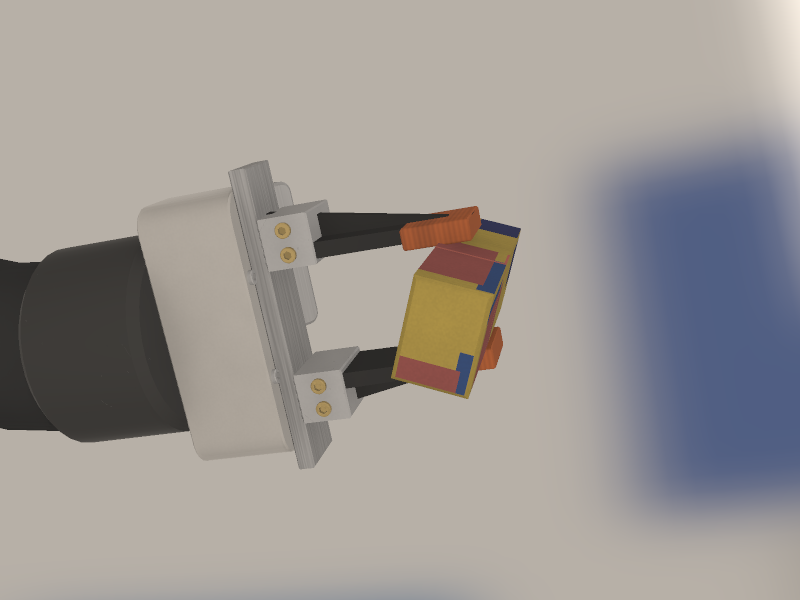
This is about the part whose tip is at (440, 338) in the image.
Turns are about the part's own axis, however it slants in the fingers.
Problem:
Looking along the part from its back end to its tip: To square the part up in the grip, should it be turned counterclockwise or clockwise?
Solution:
clockwise
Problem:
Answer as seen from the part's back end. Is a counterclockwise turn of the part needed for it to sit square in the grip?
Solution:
no
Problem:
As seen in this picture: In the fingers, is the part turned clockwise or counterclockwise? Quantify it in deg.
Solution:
23.5° clockwise
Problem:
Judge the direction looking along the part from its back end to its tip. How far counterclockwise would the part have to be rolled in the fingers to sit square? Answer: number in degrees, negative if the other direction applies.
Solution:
-23.5
